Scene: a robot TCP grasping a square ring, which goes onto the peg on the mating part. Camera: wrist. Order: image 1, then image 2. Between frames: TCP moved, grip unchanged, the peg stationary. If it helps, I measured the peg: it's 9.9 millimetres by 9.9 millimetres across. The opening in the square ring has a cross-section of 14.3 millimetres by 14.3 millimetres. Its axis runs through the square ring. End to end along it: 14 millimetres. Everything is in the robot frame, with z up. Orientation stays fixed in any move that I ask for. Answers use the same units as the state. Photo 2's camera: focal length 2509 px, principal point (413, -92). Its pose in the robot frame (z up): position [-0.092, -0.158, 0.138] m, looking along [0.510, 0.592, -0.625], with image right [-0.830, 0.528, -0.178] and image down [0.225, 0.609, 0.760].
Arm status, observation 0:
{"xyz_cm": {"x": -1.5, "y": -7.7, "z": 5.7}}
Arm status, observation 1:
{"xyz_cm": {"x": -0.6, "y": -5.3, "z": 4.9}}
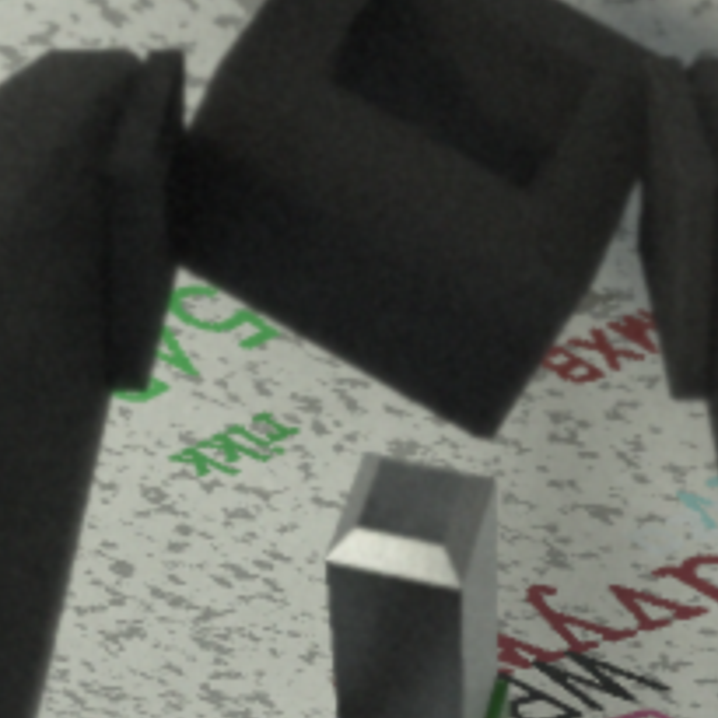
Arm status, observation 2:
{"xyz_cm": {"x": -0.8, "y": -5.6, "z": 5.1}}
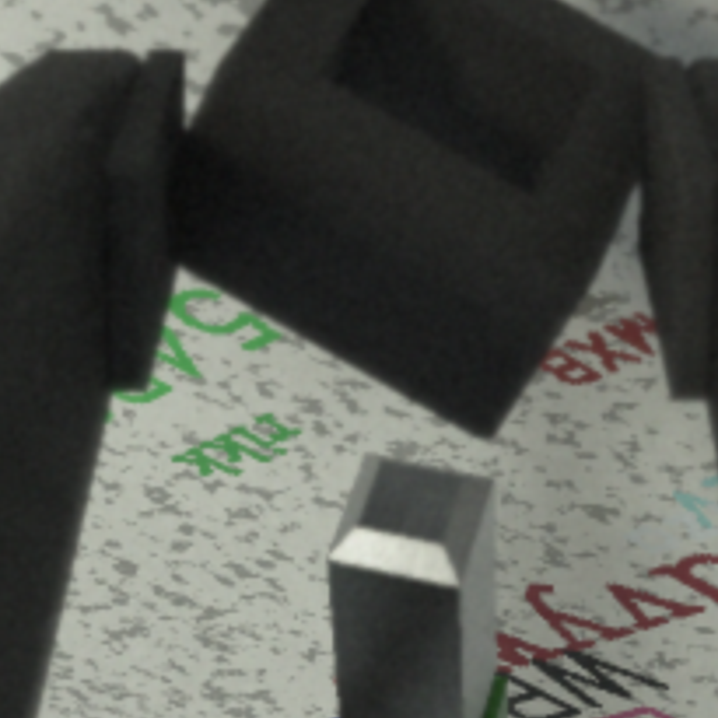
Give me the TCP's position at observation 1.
{"x": -0.6, "y": -5.3, "z": 4.9}

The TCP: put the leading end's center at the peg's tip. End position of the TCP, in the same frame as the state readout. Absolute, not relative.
{"x": 0.8, "y": -2.6, "z": 5.3}
